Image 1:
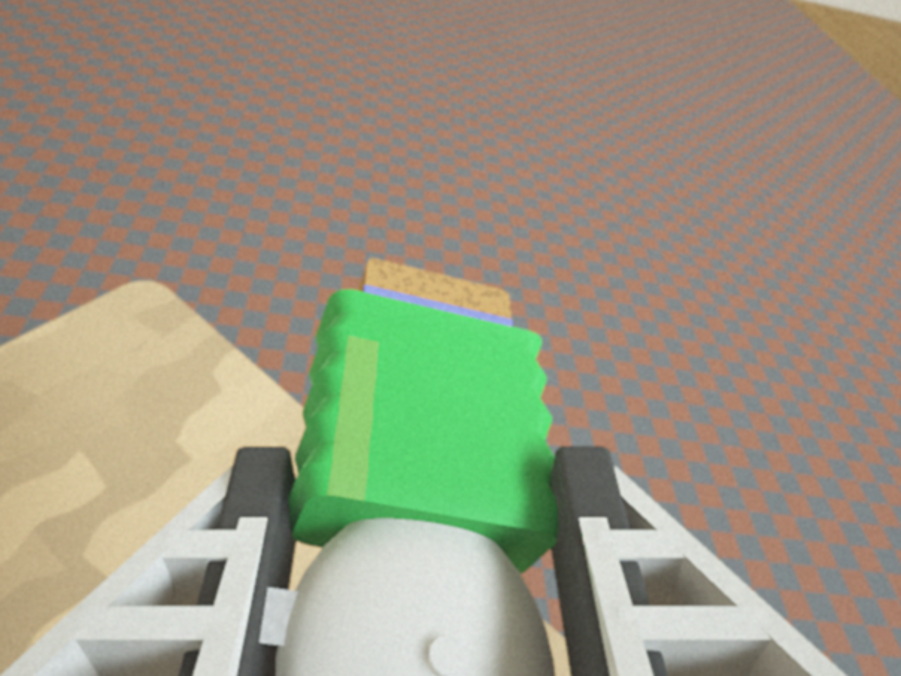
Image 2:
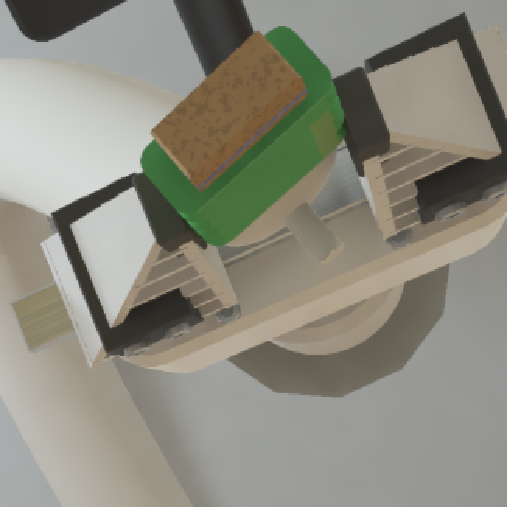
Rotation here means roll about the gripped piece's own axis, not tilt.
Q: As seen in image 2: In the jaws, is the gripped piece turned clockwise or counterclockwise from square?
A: Counterclockwise
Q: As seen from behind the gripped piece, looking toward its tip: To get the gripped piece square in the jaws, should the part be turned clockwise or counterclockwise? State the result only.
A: Counterclockwise
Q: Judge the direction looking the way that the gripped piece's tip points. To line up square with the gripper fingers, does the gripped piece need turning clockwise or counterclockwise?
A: Counterclockwise
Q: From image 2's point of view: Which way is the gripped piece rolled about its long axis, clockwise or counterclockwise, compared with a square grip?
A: Counterclockwise
